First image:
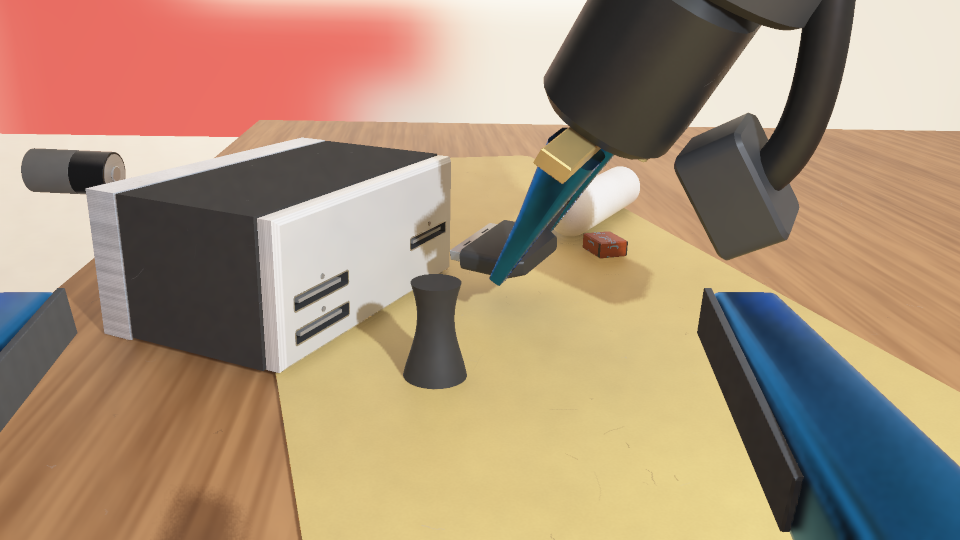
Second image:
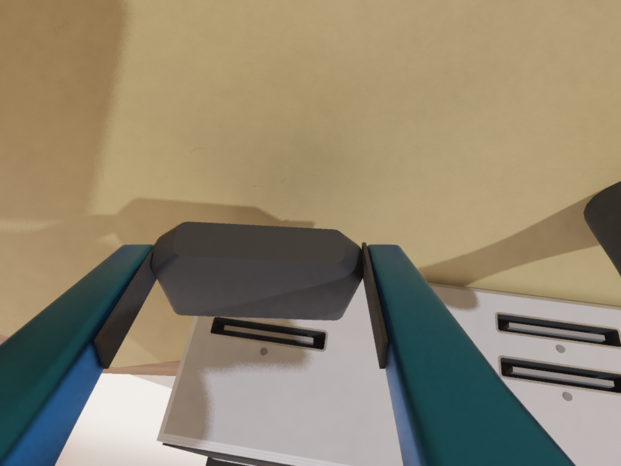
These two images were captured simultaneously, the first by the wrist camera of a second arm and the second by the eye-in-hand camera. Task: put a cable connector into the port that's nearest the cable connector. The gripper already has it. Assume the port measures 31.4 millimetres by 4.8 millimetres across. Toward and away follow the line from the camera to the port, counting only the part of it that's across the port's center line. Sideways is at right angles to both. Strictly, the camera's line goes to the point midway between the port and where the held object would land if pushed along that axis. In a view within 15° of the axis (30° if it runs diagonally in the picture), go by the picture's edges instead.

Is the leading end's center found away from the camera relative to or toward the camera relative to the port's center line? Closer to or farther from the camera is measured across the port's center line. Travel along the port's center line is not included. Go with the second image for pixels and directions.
toward

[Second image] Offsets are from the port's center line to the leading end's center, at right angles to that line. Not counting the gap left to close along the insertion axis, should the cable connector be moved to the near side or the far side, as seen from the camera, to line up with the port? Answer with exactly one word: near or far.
far

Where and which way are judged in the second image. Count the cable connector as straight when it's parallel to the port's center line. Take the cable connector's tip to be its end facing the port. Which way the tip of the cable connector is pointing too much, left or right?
It points too much to the left.

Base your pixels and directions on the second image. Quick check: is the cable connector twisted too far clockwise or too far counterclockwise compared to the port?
counterclockwise

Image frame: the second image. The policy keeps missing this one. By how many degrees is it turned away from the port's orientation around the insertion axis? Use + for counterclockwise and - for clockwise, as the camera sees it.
9°

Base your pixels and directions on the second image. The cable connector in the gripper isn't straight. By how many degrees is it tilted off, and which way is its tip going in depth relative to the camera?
4°, tip away from the camera

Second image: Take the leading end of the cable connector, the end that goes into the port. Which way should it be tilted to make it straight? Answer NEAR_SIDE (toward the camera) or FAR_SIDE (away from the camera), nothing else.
NEAR_SIDE
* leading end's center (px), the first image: [470, 240]
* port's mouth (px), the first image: [428, 235]
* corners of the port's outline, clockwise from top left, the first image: [410, 239], [445, 221], [445, 231], [410, 250]
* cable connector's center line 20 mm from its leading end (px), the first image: [512, 249]
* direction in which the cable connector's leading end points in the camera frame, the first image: [-0.84, -0.19, 0.50]
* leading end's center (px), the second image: [260, 309]
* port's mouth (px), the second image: [267, 332]
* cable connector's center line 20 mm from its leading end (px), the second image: [260, 274]
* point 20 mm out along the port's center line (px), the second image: [258, 306]
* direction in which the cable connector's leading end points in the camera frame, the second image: [-0.11, 0.49, 0.86]
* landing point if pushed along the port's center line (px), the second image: [269, 336]
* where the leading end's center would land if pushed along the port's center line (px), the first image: [428, 233]
